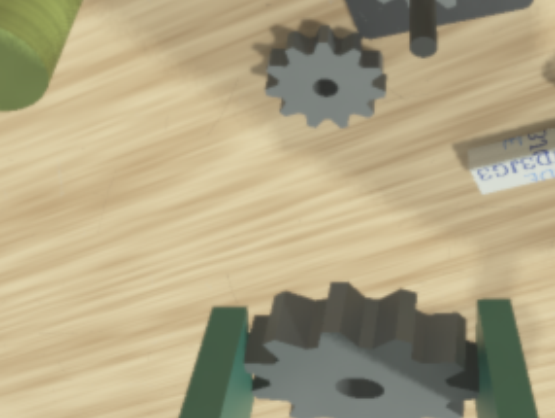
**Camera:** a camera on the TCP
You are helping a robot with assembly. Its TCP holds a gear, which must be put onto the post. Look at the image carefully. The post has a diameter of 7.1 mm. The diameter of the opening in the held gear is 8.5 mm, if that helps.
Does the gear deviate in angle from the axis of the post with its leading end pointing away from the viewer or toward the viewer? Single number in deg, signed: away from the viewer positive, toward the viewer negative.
-3
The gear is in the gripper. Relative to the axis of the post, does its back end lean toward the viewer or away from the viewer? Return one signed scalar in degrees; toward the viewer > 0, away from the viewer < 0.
-3
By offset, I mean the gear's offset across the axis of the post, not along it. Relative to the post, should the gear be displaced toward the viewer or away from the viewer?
Away from the viewer
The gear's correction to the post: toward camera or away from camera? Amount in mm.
Away from camera, 1.2 mm.
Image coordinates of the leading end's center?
(366, 340)
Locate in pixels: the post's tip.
(423, 47)
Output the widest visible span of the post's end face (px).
28
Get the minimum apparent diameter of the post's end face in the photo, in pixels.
21
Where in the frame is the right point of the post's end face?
(437, 47)
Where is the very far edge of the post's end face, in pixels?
(423, 57)
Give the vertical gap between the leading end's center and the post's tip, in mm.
79.0
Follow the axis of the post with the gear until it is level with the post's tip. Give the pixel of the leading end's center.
(379, 43)
